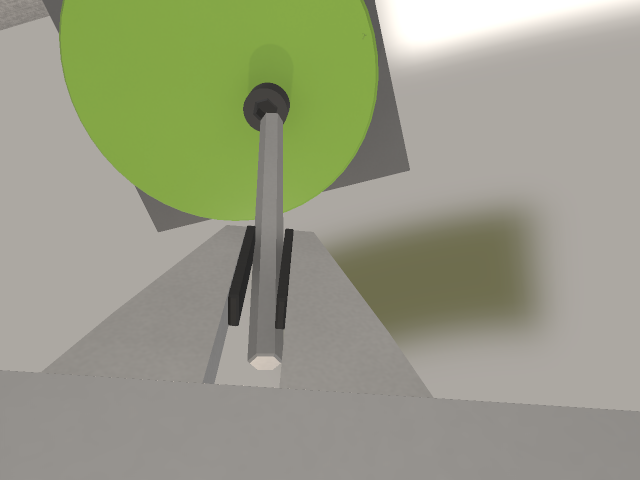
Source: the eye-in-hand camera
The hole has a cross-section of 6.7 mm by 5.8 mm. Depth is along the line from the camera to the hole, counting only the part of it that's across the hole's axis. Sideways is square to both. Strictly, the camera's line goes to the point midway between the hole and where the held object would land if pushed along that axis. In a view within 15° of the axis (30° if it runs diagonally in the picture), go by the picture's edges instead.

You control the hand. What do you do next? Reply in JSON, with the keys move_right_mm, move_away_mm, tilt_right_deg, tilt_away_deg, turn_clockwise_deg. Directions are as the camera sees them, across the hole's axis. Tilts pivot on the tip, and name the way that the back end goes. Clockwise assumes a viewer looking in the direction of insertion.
{"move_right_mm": -3.0, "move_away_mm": 4.6, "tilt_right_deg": -13, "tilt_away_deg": -13, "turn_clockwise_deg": -21}

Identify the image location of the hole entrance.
(265, 110)

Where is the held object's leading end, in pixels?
(271, 120)

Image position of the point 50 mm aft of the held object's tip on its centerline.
(268, 254)

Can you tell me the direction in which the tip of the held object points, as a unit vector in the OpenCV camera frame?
[-0.05, -0.73, 0.68]

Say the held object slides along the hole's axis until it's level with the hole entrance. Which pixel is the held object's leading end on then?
(280, 103)
